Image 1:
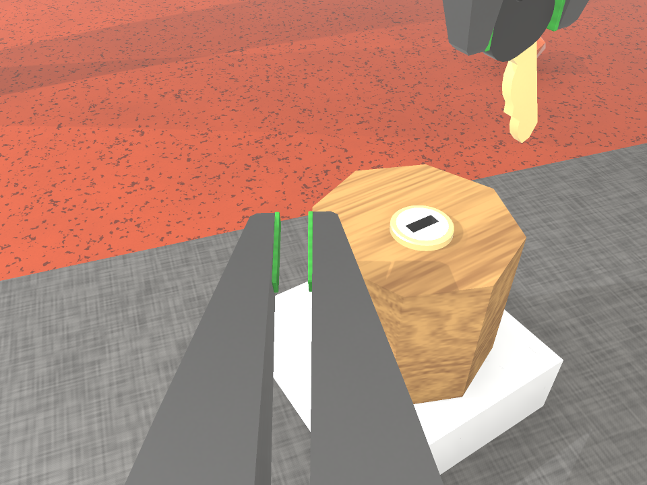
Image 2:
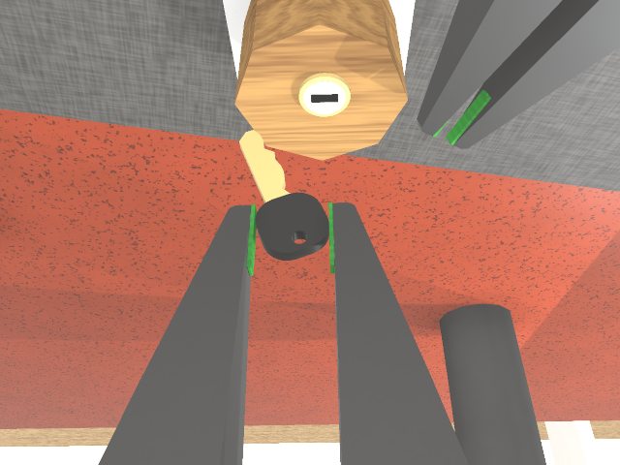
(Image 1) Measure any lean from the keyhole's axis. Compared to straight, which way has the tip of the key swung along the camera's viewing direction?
Away from the camera
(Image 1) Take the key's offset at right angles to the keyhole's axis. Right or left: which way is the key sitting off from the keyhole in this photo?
right
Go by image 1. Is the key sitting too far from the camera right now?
Yes
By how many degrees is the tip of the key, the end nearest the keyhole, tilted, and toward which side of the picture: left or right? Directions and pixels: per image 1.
13° to the right
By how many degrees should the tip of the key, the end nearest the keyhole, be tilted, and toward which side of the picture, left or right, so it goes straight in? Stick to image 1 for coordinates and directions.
13° to the left
